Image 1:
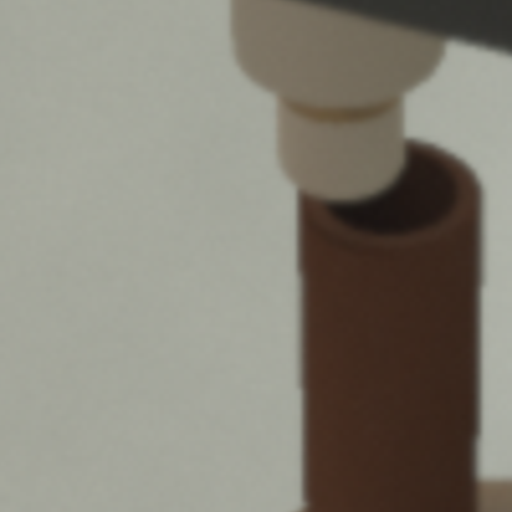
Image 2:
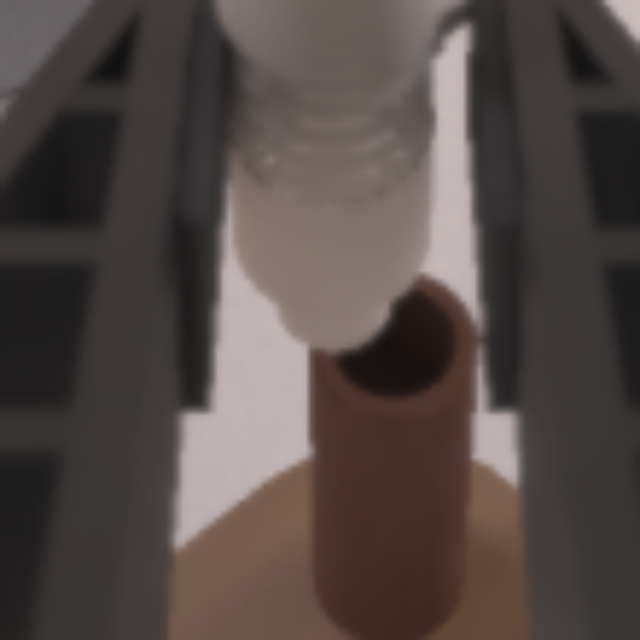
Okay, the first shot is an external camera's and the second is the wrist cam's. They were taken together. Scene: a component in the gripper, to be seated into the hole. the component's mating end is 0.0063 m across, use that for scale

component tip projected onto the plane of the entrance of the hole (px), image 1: (341, 221)
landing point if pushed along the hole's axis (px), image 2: (332, 336)
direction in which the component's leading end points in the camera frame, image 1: [-0.01, 0.73, 0.69]

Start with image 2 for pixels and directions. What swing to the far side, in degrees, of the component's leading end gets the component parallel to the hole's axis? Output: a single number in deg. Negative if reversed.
0
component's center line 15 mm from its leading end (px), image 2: (331, 156)
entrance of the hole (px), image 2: (393, 341)
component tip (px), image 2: (332, 301)
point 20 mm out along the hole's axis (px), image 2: (398, 149)
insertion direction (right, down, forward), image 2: [0.00, 0.65, 0.76]
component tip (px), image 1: (341, 160)
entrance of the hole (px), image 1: (390, 191)
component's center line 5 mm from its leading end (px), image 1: (340, 82)

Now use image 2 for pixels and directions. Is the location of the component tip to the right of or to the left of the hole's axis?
left

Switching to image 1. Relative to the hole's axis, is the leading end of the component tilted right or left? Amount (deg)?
0 degrees
